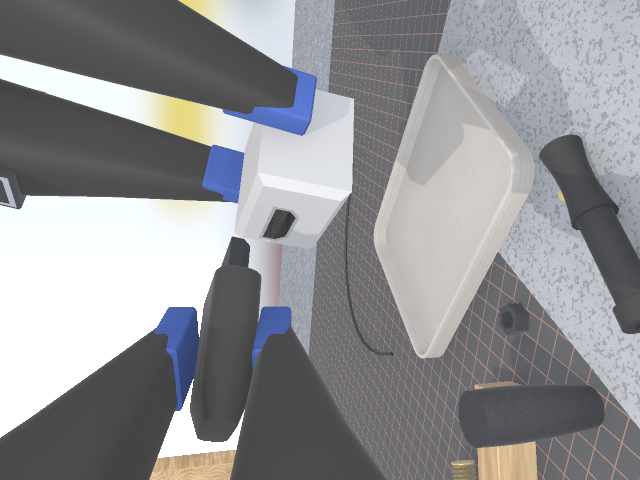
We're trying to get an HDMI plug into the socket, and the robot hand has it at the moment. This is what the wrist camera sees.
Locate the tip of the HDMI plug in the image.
(235, 255)
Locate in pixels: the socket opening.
(279, 225)
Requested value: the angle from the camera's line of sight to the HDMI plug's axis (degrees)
56°
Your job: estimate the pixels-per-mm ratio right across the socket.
4.3
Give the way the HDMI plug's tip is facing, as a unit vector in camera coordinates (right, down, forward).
[0.00, -0.81, 0.59]
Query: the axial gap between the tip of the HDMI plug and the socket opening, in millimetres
9.0 mm
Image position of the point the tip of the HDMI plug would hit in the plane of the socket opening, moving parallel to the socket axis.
(239, 220)
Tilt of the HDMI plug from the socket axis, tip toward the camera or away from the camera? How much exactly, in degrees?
Away, 10°
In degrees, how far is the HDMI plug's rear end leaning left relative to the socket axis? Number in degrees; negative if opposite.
-1
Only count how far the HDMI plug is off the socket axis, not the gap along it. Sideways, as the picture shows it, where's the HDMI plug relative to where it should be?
Too far left
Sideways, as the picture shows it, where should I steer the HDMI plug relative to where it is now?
Further right
